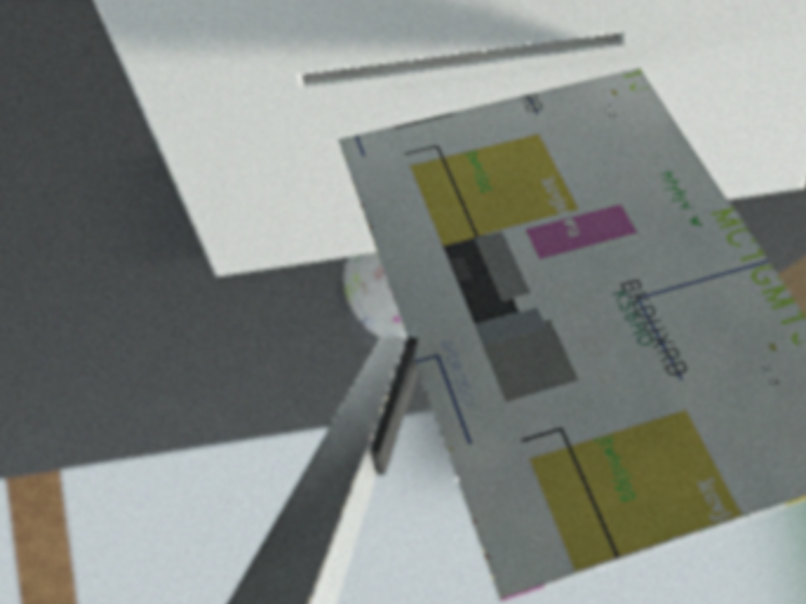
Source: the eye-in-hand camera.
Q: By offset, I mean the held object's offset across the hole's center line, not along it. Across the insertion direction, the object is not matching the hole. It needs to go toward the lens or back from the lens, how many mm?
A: Toward the lens, 4.7 mm.

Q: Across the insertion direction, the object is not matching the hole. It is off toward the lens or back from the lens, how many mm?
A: Back from the lens, 4.7 mm.

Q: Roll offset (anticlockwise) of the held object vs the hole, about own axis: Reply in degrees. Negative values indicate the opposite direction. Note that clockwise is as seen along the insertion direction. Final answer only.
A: 0

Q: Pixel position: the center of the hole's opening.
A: (464, 59)

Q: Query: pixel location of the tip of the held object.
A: (493, 103)

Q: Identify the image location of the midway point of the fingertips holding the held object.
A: (645, 370)

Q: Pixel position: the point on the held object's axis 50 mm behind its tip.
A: (601, 316)

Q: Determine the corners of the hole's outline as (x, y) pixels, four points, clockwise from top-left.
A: (301, 75), (621, 33), (620, 44), (304, 86)

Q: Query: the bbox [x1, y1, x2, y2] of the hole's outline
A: [301, 33, 621, 86]

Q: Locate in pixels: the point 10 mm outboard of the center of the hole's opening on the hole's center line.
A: (474, 97)

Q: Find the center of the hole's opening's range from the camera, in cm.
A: 17.2 cm

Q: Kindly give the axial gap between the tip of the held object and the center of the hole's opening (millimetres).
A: 6.9 mm

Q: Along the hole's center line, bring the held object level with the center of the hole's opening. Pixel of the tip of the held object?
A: (486, 78)
